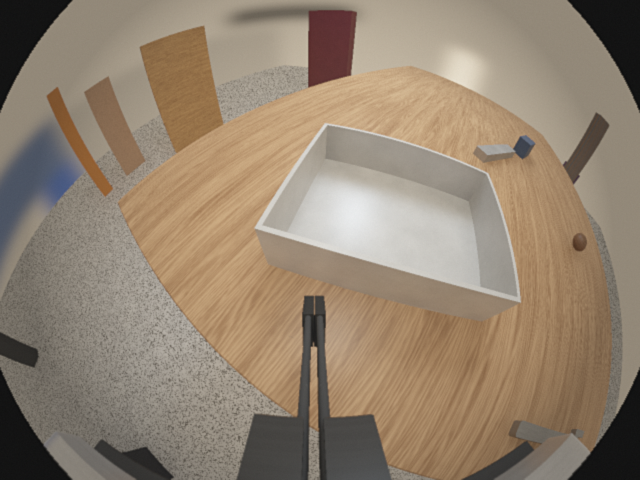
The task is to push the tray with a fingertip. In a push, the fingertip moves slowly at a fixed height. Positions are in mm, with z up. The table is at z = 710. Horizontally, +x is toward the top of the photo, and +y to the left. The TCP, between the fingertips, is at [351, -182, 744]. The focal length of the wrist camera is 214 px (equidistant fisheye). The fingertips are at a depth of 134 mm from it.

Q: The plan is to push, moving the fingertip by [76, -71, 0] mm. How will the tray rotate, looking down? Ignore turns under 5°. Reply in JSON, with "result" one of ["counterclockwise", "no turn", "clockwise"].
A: {"result": "no turn"}
